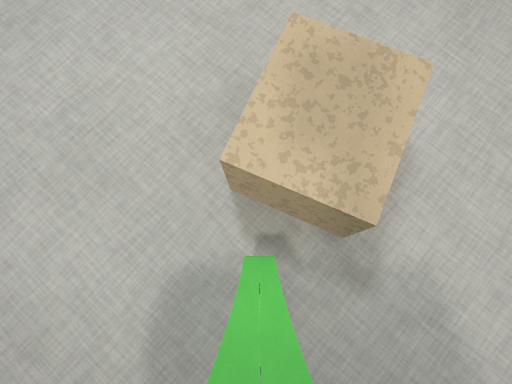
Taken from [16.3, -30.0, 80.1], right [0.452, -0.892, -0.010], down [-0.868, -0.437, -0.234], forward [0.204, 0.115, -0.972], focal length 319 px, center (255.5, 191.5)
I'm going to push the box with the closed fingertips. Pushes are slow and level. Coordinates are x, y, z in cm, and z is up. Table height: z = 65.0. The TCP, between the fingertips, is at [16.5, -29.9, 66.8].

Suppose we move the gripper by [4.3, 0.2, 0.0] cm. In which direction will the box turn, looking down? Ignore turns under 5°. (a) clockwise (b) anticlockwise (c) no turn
c

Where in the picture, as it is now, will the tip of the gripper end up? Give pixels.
[300, 170]

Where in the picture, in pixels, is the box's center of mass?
[319, 134]

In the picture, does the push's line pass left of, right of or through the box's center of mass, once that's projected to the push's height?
Through it
